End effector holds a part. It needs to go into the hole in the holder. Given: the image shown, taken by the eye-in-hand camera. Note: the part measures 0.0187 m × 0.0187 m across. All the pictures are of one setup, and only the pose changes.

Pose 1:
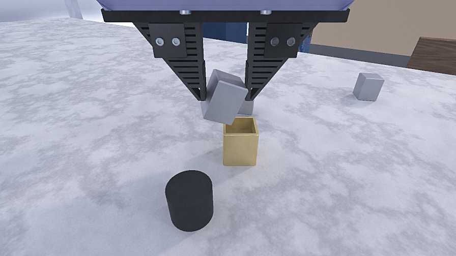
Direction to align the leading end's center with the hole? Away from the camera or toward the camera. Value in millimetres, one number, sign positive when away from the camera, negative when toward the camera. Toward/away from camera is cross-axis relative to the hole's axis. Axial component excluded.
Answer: 3.2
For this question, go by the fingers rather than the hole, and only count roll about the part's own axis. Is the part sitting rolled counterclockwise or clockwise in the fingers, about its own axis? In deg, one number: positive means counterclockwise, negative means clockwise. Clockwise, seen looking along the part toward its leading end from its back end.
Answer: 12
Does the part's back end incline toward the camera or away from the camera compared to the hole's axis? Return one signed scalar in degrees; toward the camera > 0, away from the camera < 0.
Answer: -2
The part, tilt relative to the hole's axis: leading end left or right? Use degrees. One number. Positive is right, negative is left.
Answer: -23
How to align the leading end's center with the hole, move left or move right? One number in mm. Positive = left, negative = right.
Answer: -16.8
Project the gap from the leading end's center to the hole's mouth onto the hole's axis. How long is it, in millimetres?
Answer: 10.0 mm

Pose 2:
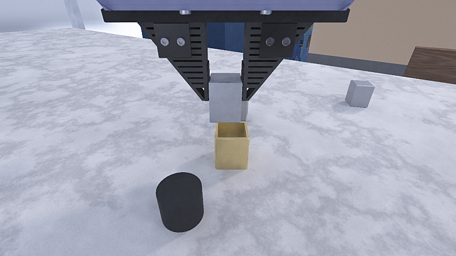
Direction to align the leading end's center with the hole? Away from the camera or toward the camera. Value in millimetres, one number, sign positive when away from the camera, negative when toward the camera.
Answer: 6.4
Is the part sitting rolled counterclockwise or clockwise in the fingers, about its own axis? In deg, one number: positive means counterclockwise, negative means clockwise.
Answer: 0
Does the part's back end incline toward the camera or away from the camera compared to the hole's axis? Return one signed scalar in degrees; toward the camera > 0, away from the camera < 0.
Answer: -2
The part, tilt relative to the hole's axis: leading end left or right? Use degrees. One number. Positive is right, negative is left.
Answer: -1
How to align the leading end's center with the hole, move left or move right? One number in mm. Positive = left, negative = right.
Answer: -4.4
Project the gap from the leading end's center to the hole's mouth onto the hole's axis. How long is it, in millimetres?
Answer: 13.8 mm

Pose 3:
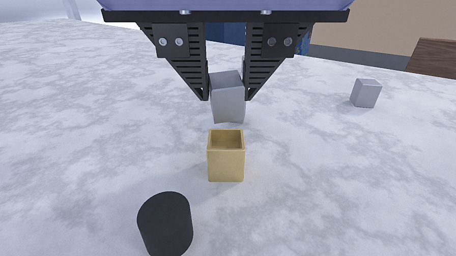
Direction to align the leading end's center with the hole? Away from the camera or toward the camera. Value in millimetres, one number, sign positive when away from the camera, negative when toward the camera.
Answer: -13.3
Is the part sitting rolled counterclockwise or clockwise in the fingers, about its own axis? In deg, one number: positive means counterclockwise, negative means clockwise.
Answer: 10
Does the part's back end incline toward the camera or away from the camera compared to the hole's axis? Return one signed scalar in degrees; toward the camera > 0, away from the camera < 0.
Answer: 13
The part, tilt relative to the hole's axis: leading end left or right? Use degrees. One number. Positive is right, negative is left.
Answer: 2
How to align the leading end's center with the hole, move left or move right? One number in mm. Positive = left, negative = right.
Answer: 0.4
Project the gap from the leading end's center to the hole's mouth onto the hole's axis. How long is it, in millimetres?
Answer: 11.3 mm

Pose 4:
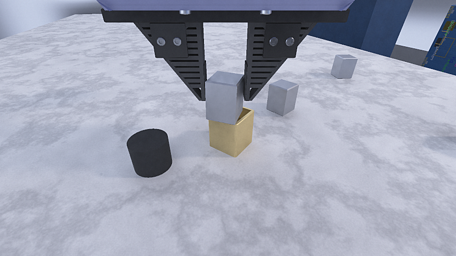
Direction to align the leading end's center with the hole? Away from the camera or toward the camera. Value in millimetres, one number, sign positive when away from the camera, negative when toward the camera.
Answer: 5.8
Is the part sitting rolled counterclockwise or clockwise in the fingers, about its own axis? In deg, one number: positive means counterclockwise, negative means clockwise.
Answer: -18
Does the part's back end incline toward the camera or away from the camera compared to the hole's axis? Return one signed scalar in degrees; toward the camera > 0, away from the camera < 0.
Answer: 1
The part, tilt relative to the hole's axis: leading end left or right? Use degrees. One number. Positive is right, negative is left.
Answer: -2
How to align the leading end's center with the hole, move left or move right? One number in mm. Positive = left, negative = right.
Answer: -4.4
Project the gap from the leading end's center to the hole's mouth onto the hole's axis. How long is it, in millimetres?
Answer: 0.5 mm

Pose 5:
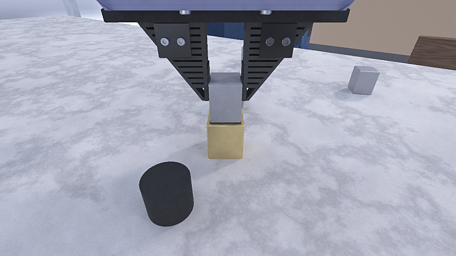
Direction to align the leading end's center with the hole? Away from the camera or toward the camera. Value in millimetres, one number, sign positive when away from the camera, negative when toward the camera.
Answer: 0.0
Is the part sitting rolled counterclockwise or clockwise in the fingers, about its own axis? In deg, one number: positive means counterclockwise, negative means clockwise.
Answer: 0
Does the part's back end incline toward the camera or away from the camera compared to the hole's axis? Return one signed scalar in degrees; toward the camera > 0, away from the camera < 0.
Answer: 0
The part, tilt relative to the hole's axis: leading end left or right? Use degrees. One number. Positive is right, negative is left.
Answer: 0
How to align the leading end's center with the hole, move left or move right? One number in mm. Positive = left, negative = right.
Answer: 0.0
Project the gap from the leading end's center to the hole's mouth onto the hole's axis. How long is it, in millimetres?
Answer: 0.2 mm

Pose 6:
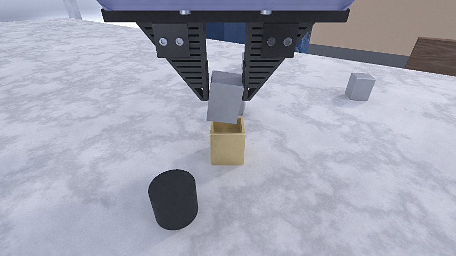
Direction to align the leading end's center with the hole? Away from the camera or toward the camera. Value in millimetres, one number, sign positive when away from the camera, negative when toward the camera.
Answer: 2.6
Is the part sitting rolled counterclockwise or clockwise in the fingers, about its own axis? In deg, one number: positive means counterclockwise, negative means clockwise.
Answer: 0
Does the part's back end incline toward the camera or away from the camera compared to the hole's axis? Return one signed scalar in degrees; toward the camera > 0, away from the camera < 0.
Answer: 4
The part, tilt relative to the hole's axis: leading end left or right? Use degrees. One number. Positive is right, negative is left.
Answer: -8
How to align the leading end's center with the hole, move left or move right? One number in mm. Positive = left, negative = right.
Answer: -3.9
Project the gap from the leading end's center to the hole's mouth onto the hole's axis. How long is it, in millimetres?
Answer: 9.4 mm

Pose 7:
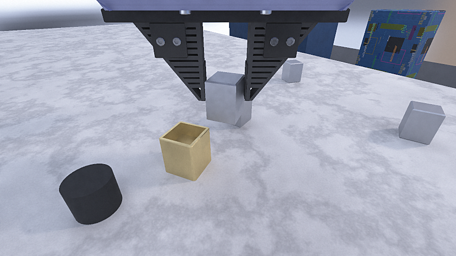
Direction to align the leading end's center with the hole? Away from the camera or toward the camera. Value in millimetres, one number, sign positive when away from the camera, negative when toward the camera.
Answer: -7.0
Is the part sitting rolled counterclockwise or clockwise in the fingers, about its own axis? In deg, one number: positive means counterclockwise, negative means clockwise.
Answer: -20
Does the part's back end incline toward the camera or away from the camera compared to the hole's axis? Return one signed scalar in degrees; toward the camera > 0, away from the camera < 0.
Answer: 2
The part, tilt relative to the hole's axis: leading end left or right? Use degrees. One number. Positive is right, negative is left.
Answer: -1
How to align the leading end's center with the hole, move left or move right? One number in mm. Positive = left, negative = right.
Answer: 26.7
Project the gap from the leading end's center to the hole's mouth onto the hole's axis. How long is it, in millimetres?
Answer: 6.2 mm

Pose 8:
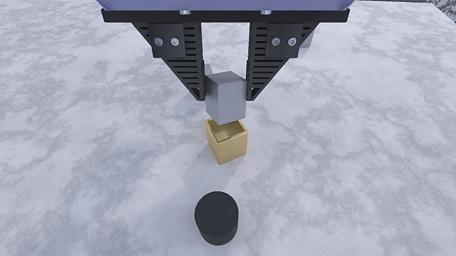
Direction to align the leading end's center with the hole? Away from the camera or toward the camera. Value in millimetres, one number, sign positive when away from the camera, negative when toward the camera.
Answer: 0.0
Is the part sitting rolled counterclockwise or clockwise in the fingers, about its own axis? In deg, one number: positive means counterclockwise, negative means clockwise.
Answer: 28
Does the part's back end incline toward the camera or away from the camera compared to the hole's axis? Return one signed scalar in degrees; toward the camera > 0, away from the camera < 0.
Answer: -17
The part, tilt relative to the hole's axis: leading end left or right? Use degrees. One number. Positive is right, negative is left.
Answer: -2
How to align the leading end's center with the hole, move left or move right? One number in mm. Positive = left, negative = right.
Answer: -0.1
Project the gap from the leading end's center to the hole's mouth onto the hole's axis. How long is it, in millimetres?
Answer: 10.1 mm
